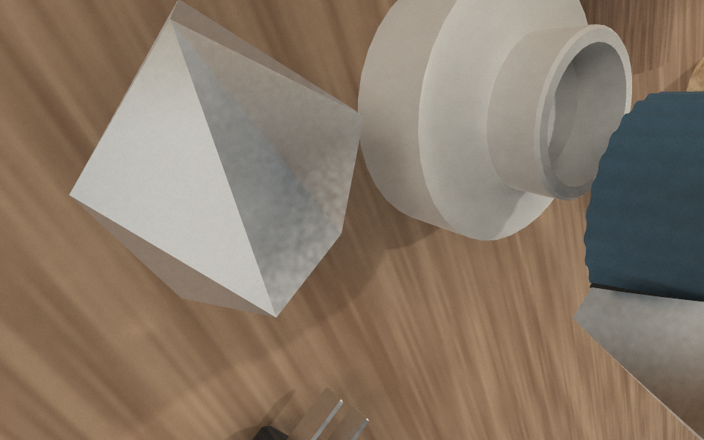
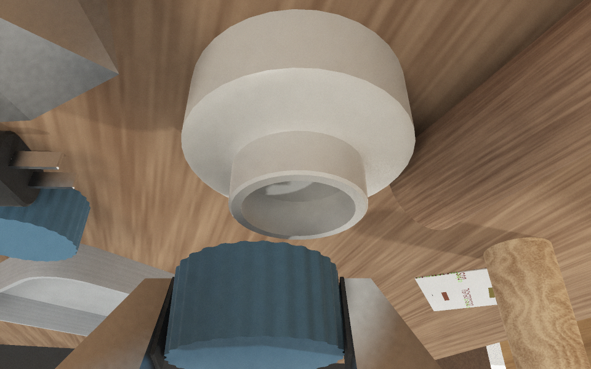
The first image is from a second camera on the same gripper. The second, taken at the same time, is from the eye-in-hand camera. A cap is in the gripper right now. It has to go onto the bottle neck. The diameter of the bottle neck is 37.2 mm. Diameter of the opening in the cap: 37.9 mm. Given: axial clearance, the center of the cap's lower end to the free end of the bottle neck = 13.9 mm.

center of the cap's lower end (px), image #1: (642, 202)
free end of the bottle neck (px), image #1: (589, 117)
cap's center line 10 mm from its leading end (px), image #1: (698, 211)
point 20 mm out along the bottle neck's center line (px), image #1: (694, 126)
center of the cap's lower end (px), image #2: (257, 276)
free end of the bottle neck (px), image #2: (298, 211)
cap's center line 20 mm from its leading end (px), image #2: (256, 353)
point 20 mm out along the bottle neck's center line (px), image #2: (298, 284)
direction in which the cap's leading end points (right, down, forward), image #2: [-0.03, -0.83, 0.55]
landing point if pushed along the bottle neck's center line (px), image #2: (260, 230)
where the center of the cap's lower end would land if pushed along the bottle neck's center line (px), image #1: (577, 189)
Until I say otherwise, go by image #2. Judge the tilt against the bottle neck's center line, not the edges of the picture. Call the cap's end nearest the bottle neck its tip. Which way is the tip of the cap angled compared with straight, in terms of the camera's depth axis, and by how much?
Away from the camera, 2°
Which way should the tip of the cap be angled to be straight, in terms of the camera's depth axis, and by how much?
Toward the camera, 2°
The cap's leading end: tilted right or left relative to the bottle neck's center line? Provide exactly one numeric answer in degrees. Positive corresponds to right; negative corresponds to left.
-2
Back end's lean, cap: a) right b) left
a
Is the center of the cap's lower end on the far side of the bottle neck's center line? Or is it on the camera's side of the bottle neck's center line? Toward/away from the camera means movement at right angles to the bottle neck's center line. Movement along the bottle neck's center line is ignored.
far side
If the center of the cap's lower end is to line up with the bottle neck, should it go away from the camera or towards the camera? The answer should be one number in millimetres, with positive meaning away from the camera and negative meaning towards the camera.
-12
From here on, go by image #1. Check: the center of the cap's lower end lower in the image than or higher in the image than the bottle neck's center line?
lower
